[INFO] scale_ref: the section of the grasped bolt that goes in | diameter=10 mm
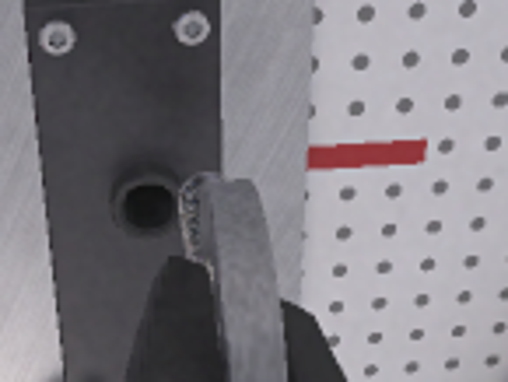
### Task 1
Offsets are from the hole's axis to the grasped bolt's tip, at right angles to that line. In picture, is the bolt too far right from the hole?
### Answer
Yes
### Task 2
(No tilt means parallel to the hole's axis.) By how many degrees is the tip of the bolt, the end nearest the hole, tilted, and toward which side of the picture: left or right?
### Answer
2° to the right
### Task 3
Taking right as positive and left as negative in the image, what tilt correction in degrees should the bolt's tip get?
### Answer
-2°
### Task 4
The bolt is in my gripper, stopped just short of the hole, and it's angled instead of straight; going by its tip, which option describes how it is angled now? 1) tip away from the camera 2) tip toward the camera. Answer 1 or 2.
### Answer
1
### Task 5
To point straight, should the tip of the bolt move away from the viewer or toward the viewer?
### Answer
toward
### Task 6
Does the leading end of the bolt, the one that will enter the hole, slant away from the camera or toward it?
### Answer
away
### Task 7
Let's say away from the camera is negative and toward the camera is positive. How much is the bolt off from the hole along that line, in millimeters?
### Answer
+8 mm
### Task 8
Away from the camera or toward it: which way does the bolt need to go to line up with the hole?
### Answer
away
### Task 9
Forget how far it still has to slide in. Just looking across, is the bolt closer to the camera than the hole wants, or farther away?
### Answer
closer
